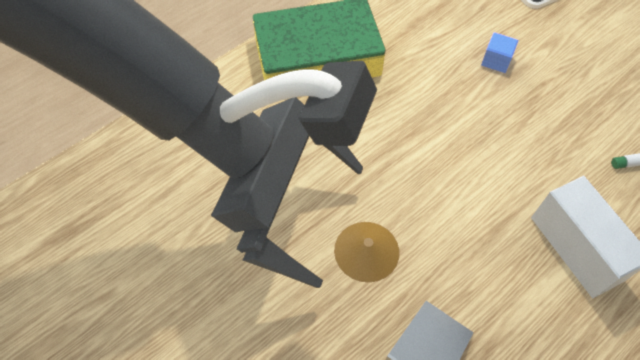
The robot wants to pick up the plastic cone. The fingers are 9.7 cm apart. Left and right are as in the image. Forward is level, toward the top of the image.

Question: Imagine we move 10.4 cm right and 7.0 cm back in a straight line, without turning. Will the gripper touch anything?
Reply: Yes
